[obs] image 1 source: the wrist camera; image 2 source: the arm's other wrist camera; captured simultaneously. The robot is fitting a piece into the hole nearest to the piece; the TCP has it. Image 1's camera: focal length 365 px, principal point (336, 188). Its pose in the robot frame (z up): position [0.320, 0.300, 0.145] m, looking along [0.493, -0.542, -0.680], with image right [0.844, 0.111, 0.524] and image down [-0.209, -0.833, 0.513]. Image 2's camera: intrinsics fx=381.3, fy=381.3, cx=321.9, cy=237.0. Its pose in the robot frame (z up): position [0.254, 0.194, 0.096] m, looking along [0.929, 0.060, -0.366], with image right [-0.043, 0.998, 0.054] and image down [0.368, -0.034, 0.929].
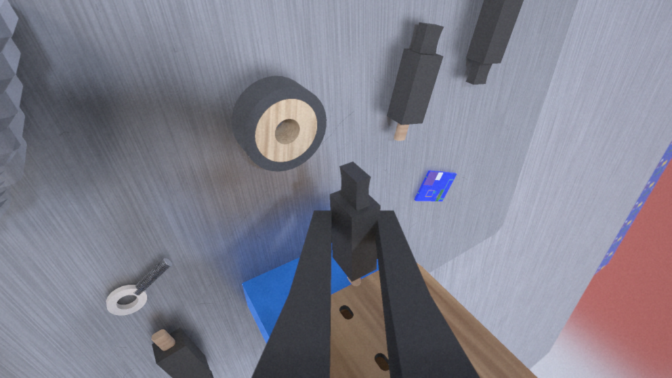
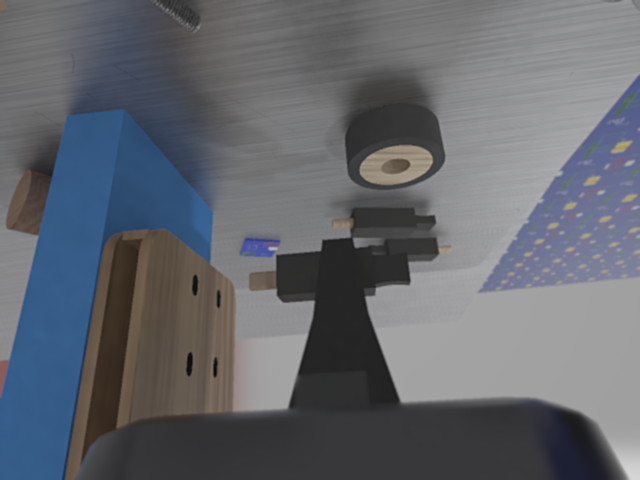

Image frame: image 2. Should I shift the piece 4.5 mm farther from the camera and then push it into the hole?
Not yet. That move goes the wrong way. Move the piece 4.5 mm closer to the camera. Then slide it straight in.

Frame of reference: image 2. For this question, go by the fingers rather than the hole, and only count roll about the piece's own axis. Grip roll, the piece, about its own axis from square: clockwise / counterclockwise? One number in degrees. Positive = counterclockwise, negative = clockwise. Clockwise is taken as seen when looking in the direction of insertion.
+31
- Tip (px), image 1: (353, 280)
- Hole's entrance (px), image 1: (346, 312)
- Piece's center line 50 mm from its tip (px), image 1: (354, 196)
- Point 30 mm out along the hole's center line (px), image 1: (347, 271)
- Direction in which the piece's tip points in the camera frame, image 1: [0.02, 0.79, 0.61]
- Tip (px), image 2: (250, 281)
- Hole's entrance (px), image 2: (195, 285)
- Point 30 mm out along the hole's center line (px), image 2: (271, 279)
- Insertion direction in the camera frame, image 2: [-0.99, 0.09, 0.07]
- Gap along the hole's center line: 20.5 mm
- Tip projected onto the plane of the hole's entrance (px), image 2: (199, 285)
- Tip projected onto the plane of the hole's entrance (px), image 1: (353, 306)

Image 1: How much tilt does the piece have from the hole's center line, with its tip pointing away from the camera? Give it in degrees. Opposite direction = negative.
+1
